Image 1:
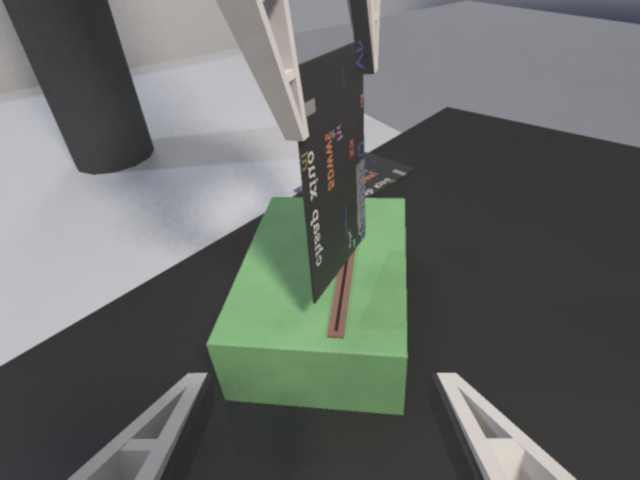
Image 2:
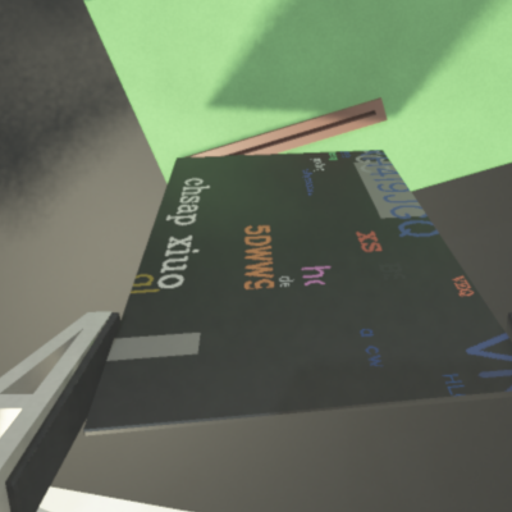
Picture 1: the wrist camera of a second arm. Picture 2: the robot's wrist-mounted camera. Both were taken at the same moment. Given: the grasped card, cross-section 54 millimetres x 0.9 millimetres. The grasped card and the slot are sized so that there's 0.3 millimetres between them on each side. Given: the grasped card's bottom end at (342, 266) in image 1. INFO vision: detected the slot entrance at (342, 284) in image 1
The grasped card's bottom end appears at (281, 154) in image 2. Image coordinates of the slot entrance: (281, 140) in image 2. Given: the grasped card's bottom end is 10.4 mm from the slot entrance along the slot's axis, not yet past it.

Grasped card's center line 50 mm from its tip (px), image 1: (336, 155)
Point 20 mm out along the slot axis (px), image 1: (340, 248)
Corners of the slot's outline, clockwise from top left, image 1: (346, 248), (350, 248), (338, 329), (334, 329)
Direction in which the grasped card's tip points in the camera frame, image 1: [0.06, 0.85, 0.52]
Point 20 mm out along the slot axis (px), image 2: (280, 169)
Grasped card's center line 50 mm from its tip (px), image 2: (297, 253)
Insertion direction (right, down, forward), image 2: [-0.04, -0.37, 0.93]
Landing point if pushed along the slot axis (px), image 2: (282, 140)
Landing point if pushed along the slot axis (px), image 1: (343, 284)
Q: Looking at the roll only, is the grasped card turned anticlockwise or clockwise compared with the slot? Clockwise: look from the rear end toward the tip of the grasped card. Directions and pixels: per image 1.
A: Clockwise
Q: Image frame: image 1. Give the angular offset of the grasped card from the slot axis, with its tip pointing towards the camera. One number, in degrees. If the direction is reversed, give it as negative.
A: 4.9
